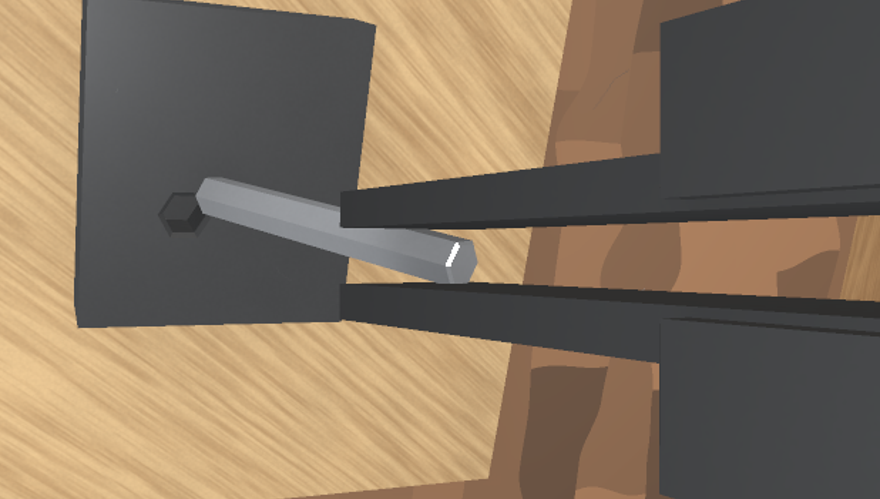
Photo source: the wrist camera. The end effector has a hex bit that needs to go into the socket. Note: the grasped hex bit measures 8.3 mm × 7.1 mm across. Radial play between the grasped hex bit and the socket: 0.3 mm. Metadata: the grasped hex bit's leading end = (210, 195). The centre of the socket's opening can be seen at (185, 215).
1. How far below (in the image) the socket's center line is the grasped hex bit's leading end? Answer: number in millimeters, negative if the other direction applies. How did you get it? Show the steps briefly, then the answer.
Leading end at (210, 195), socket at (185, 215)
Gap along the axis ≈ 2.7 mm
Pushed straight in, it lands at (208, 191)
Its miss has a component of 21.4 px up in the image
Scale that way ≈ 4.73 px/mm
Offset = 21.4 / 4.73 = 4.5 mm
Answer: -4.5
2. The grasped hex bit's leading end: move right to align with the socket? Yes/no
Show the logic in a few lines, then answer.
Leading end at (210, 195), socket at (185, 215)
Gap along the axis ≈ 2.7 mm
Pushed straight in, it lands at (208, 191)
Its miss has a component of 24.8 px right
Scale that way ≈ 4.96 px/mm
Offset = 24.8 / 4.96 = 5.0 mm
Answer: No
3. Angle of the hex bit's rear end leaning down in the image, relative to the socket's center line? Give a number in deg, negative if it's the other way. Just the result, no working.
-1
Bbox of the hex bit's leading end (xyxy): [197, 179, 224, 210]
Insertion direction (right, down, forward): [-0.36, -0.31, 0.88]
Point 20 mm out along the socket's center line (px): (203, 245)
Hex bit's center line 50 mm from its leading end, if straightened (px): (272, 279)
